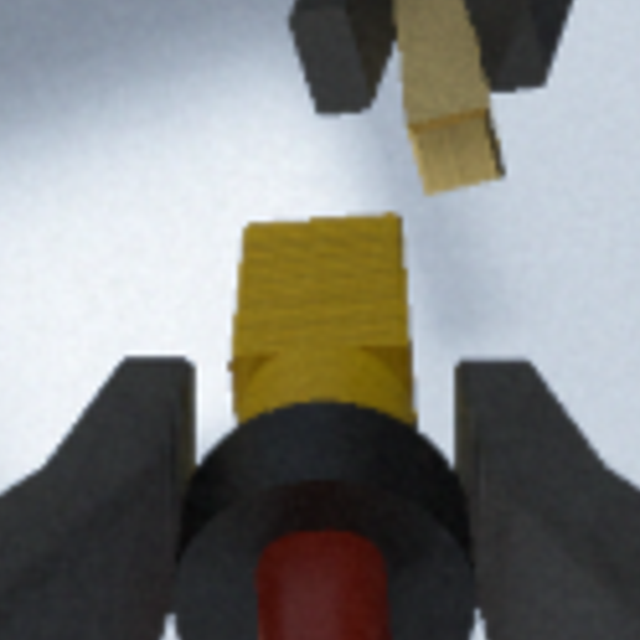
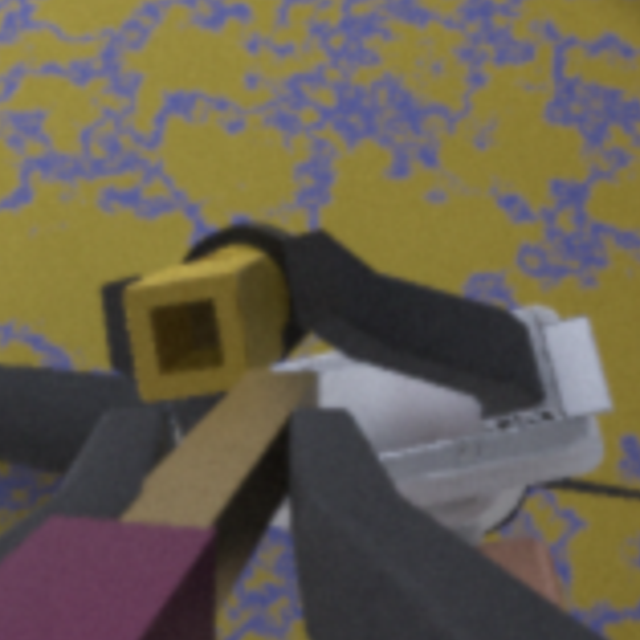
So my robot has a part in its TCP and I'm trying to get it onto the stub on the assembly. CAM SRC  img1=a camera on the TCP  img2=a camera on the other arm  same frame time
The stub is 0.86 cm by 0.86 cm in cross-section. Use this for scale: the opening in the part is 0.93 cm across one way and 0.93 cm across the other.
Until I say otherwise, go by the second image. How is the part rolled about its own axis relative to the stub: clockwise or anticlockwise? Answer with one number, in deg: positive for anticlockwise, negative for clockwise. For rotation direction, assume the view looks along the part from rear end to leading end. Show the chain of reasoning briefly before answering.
Across its leading end, its midline runs from (176, 278) to (196, 395)
Matched to the stub, that would run from (186, 278) to (186, 395)
So it's rolled about 11° clockwise
Answer: -11

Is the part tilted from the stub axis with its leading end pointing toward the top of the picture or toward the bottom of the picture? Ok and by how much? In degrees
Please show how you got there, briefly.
Leading end at (186, 337)
50 mm back along its center line: (260, 287)
If it were straight, that would be at (259, 281)
The difference has a component of 6.1 px toward the bottom of the picture
At about 5.86 px/mm, that's 6.1 / 5.86 = 1.0 mm
Its rear end leans asin(1.0 / 50) = 1° that way, so its leading end points toward the top of the picture
Answer: 1° up

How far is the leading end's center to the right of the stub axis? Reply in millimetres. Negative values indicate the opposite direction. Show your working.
Leading end at (186, 337), stub at (286, 403)
Gap along the axis ≈ 8.6 mm
Pushed straight on, it lands at (169, 349)
Its miss has a component of 117.0 px to the left
Scale that way ≈ 7.67 px/mm
Offset = 117.0 / 7.67 = 15.3 mm
Answer: -15.3

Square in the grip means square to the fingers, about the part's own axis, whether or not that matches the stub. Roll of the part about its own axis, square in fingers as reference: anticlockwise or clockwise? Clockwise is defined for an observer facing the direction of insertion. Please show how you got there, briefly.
Across its leading end, its midline runs from (176, 278) to (196, 395)
Square in the fingers, that would run from (171, 279) to (201, 394)
So it's rolled about 5° anticlockwise
Answer: Anticlockwise

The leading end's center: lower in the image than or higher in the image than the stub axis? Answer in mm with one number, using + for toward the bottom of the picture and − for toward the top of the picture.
-6.1
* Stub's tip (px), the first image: (457, 155)
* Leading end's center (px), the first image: (327, 285)
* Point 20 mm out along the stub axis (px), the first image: (472, 262)
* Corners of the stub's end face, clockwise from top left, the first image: (414, 134), (482, 117), (498, 177), (431, 192)
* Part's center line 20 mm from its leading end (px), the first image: (326, 407)
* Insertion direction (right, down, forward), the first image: [0.00, -0.38, 0.92]
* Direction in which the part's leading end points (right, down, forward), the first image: [0.00, -0.36, 0.93]
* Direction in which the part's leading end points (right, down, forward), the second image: [-0.22, -0.02, -0.98]
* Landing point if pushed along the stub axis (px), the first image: (327, 239)
